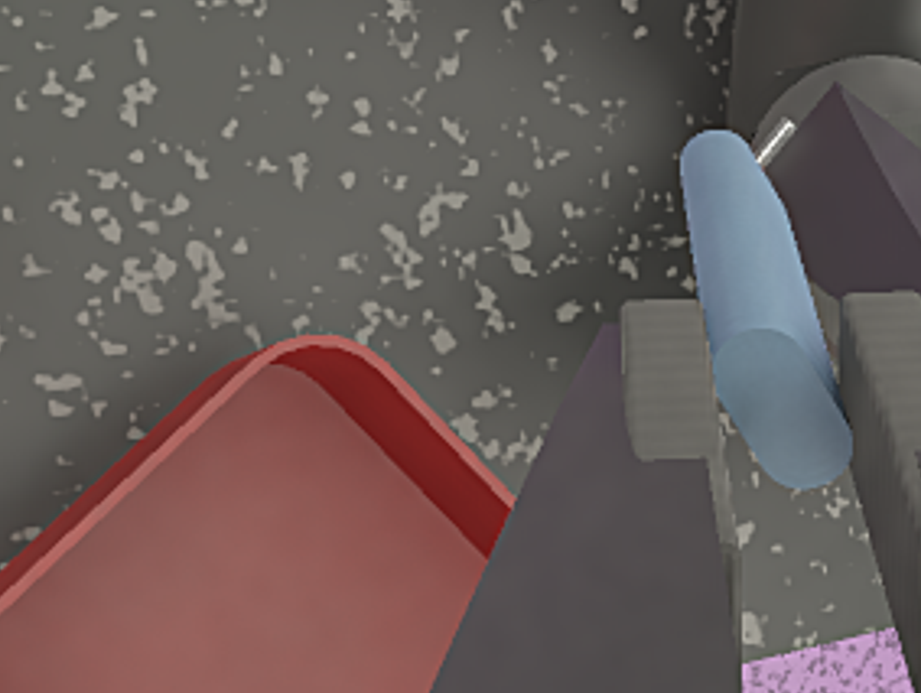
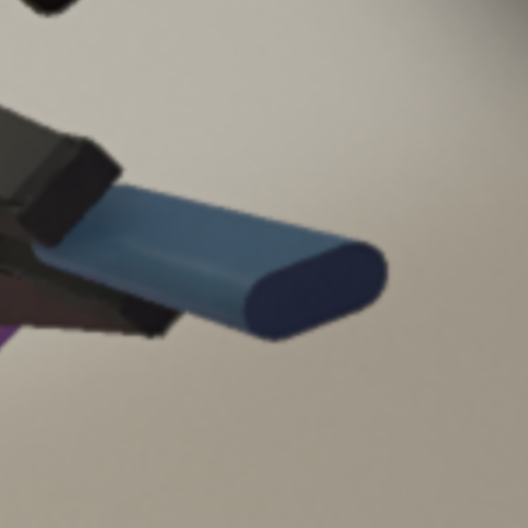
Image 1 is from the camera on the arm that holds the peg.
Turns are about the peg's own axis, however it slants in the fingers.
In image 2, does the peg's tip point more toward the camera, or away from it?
Toward
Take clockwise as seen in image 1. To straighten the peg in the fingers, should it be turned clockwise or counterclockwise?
Clockwise
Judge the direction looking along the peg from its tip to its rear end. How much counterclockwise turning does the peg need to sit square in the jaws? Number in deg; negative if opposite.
29
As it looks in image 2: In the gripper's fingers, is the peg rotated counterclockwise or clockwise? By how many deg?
29 degrees clockwise
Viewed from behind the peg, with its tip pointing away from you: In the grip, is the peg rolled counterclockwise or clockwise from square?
Counterclockwise
